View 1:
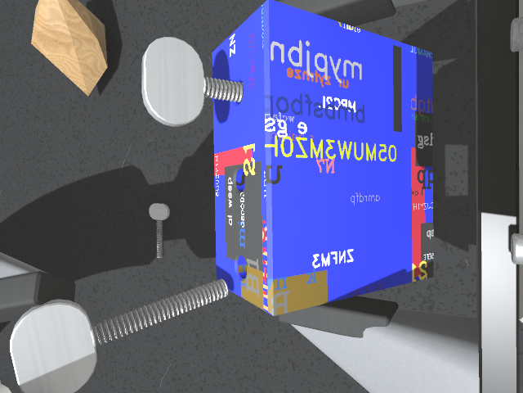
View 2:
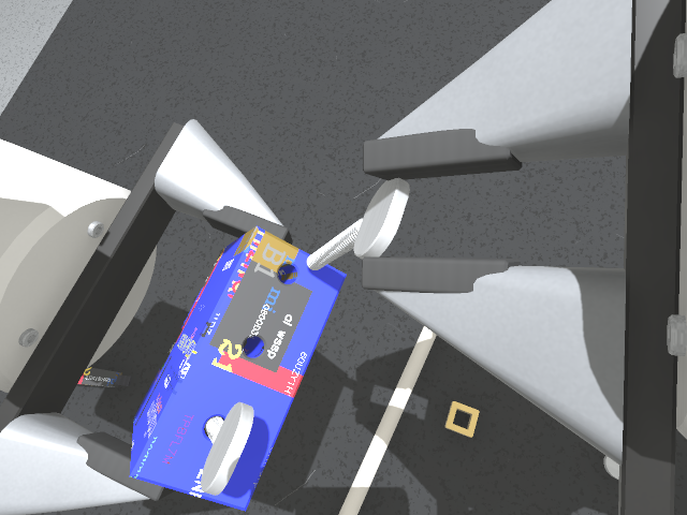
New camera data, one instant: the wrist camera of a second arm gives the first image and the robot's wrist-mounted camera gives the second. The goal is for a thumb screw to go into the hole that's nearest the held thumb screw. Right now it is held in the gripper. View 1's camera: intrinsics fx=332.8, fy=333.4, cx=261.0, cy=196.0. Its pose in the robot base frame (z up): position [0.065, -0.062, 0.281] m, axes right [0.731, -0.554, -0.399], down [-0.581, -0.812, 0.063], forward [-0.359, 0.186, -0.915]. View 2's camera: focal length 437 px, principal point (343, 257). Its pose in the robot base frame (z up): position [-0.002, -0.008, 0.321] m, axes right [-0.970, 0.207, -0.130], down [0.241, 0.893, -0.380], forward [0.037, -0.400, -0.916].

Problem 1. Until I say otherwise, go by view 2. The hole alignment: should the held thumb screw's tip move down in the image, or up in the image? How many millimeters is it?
2 mm down
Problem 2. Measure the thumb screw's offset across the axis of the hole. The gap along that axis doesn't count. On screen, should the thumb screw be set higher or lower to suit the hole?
lower
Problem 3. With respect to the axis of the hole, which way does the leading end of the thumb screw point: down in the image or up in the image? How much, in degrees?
8.8° down
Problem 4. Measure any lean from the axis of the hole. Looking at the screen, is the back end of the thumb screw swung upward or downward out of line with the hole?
upward
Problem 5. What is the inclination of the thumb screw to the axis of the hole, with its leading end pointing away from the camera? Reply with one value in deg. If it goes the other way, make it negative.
-3.0
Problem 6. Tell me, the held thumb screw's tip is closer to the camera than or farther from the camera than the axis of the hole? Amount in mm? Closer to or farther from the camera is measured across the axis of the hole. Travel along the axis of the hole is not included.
8 mm farther
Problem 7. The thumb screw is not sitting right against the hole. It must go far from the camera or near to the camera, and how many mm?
Near to the camera, by 8 mm.
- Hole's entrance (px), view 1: (240, 267)
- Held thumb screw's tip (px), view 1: (224, 287)
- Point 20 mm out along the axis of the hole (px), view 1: (162, 279)
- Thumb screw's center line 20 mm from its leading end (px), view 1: (149, 314)
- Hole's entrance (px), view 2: (288, 273)
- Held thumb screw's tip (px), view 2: (314, 262)
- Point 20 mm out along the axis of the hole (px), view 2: (312, 269)
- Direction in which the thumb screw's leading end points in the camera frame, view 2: [-0.42, 0.25, 0.87]
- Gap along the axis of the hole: 2 mm
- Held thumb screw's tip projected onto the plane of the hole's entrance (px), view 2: (311, 263)
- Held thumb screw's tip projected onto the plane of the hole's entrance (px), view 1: (232, 285)
